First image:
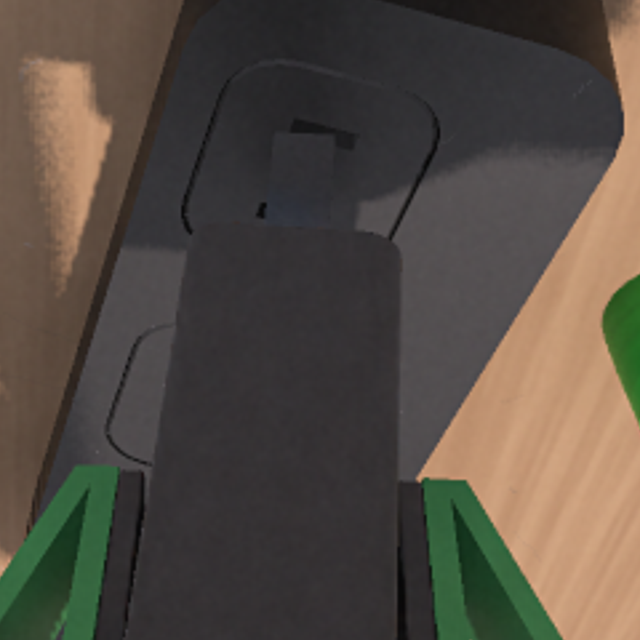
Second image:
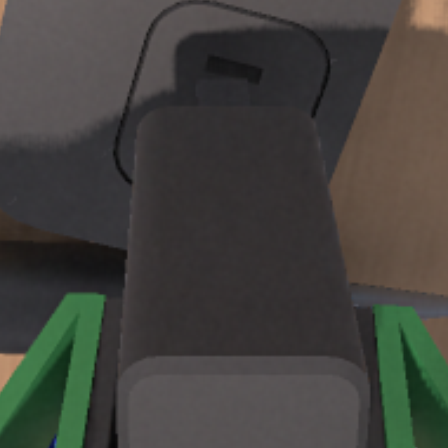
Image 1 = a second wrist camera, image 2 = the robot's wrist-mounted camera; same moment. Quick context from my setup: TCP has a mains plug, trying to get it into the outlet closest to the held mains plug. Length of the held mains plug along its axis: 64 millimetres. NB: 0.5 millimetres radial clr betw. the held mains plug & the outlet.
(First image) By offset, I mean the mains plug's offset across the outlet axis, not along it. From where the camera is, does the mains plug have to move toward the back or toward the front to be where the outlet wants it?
back
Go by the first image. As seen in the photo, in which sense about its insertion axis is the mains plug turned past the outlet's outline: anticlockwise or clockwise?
anticlockwise
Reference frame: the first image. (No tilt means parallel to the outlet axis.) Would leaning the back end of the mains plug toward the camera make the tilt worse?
No
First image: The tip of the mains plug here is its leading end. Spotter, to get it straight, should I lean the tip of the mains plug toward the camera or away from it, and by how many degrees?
Away from the camera, 3°
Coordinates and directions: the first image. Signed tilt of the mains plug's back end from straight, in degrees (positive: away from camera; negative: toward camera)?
+3°
